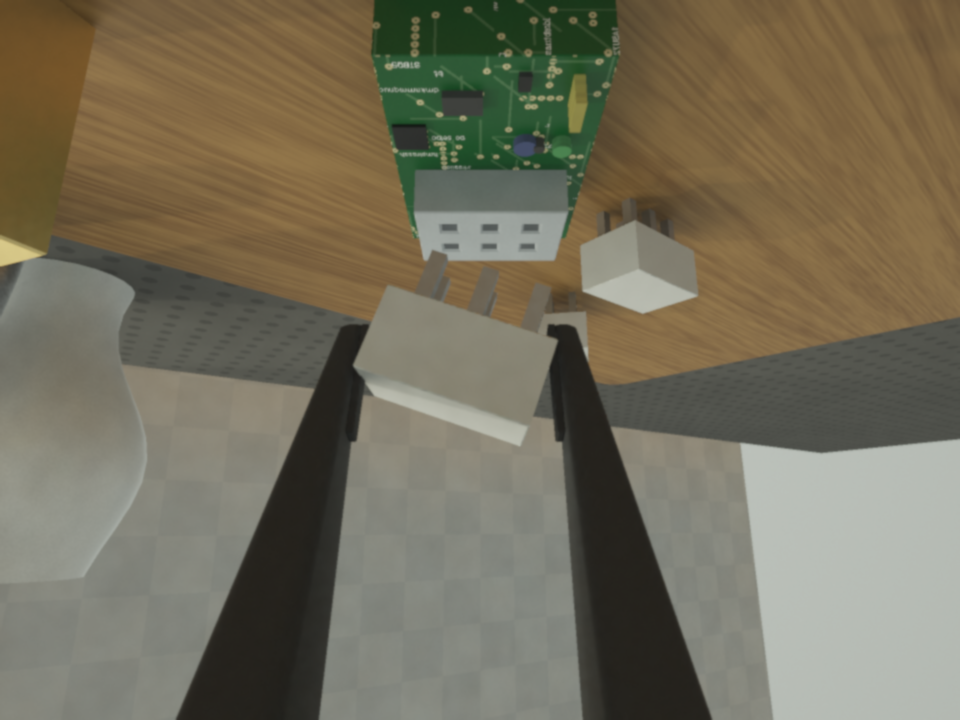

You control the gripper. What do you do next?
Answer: Swing the held workpiece's back end 19° right, pivoting on its leading end. Shift the held workpiece 36.0 mm away from the camera. Then guide it straight in.

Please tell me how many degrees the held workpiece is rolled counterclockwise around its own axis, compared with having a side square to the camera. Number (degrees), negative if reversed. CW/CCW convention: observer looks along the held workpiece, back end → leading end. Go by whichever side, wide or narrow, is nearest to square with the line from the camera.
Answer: 7

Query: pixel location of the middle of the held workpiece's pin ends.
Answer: (490, 283)

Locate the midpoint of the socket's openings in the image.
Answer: (490, 238)

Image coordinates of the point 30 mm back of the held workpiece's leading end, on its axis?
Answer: (445, 402)

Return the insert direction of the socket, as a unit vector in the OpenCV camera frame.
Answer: [0.00, -0.96, 0.27]

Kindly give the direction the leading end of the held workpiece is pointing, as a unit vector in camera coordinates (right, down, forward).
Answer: [0.33, -0.90, 0.28]

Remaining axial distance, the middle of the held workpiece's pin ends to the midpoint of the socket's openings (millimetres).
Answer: 29.9 mm

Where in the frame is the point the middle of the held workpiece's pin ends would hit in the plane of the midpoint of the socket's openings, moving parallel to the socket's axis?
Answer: (489, 170)

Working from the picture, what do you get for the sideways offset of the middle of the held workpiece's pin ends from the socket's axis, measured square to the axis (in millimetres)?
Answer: 36.0 mm
